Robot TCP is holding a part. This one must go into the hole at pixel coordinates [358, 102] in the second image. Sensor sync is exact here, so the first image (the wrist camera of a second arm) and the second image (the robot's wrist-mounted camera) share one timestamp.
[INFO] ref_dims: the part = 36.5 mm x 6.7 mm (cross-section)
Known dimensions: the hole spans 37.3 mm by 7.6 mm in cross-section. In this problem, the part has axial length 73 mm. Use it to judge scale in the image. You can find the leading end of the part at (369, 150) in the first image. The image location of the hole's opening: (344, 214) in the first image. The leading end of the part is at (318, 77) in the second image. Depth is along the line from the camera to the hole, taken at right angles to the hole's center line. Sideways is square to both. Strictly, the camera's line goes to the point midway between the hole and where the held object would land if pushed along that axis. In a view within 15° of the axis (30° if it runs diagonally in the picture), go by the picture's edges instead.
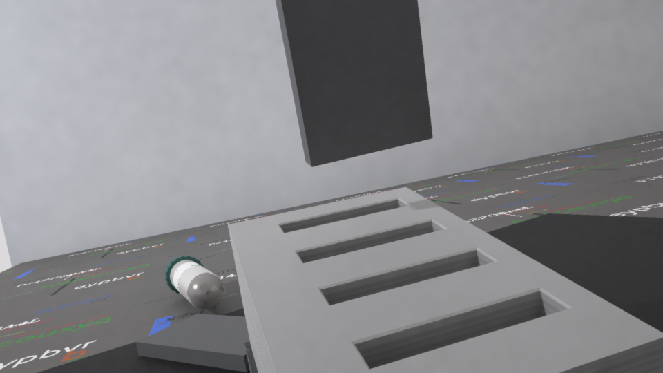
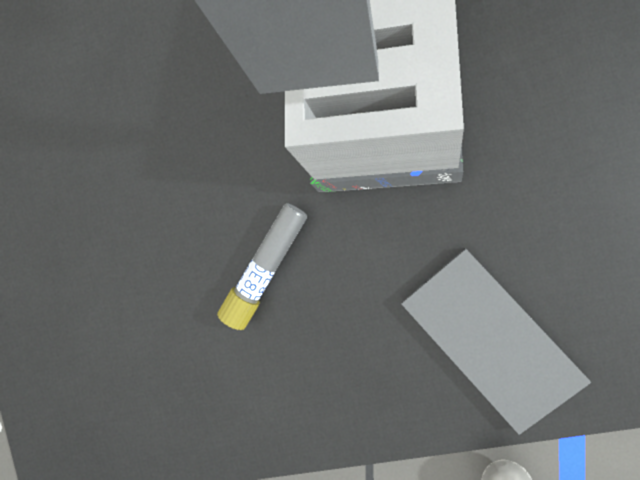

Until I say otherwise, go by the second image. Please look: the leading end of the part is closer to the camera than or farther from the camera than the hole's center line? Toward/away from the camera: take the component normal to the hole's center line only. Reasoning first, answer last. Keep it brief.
The second image: tip at (318, 77), hole at (358, 102)
The first image: tip at (369, 150), hole at (344, 214)
Let g be the gap along the axis, d the offset away from the second image's camera, and s the offset to the right in the second image
s ≈ -8.4 mm
In the second image it looks 11.3 mm out along the axis: 0.44 g + 0.9 d + 0.05 s = 11.3
In the first image it looks 17.2 mm out along the axis: 0.94 g - 0.27 d - 0.2 s = 17.2
Solving: g = 17.8 mm, d = 4.3 mm
Answer: farther
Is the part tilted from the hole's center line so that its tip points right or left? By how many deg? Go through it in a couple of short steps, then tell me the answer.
Tip at (318, 77)
30 mm back along its center line: (294, 18)
If it were straight, that would be at (288, 19)
The difference has a component of 5.2 px right
At about 4.17 px/mm, that's 5.2 / 4.17 = 1.2 mm
Its back end leans asin(1.2 / 30) = 2° that way, so its tip points left
Answer: 2° left
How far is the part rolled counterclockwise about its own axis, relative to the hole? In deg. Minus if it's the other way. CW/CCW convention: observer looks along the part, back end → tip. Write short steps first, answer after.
Across its tip, its midline runs from (260, 84) to (378, 71)
Matched to the hole, that would run from (260, 84) to (378, 71)
So it's rolled about 0°
Answer: 0
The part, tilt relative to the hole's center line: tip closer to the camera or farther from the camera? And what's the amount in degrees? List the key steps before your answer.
Tip at (318, 77)
30 mm back along its center line: (294, 18)
If it were straight, that would be at (288, 19)
The difference has a component of 1.9 px closer to the camera
At about 3.55 px/mm, that's 1.9 / 3.55 = 0.5 mm
Its back end leans asin(0.5 / 30) = 1° that way, so its tip points farther from the camera
Answer: 1° farther
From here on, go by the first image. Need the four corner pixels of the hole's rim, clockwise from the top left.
(279, 224), (398, 198), (408, 204), (284, 232)
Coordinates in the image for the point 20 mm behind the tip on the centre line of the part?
(359, 79)
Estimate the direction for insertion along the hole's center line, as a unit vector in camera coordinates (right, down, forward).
[0.12, 0.95, 0.28]
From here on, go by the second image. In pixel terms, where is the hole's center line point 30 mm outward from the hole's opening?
(340, 55)
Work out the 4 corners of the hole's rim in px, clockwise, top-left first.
(303, 98), (415, 84), (416, 106), (303, 119)
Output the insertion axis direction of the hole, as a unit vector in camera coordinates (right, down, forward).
[0.25, 0.17, 0.95]
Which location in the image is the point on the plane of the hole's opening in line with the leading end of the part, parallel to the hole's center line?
(330, 102)
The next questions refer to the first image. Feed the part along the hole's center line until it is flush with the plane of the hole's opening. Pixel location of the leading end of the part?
(375, 208)
